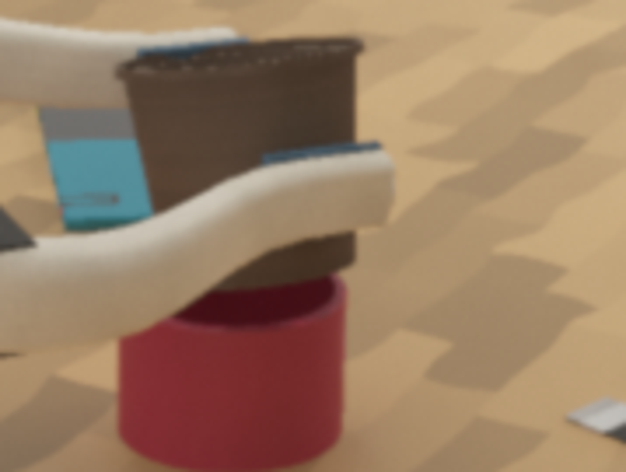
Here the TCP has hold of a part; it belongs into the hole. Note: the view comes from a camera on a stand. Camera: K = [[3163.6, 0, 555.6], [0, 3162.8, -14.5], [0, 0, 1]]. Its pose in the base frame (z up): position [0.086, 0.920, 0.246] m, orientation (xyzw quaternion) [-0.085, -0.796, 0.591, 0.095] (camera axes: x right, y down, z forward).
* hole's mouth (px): [233, 286]
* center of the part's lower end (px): [261, 271]
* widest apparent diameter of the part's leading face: 190 px
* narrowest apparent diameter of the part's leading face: 30 px
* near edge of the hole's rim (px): [232, 326]
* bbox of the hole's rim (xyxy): [130, 248, 335, 326]
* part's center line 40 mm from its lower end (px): [239, 59]
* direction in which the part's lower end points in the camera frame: [0.10, 0.99, 0.08]
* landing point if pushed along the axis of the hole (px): [260, 296]
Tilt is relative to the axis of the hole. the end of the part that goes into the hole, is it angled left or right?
right
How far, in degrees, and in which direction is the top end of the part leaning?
7° to the left
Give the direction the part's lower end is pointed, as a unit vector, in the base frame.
[-0.09, 0.23, -0.97]
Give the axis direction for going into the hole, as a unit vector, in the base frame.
[0.00, 0.00, -1.00]
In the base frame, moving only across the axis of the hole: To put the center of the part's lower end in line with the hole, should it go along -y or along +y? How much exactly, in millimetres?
-y, 5.6 mm
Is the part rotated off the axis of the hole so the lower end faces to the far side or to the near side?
near side
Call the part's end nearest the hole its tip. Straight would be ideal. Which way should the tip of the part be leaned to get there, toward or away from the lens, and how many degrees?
Away from the lens, 13°
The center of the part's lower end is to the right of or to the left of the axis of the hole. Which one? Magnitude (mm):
right, 5.2 mm
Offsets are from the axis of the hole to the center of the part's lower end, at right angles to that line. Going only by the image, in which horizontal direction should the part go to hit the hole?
Leftward
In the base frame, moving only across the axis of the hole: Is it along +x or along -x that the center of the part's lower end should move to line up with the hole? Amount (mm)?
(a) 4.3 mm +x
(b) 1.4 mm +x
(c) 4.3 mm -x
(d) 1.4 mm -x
a
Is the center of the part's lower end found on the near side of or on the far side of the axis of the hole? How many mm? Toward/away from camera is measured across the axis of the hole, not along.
near side, 4.8 mm
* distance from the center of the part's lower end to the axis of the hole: 7.1 mm
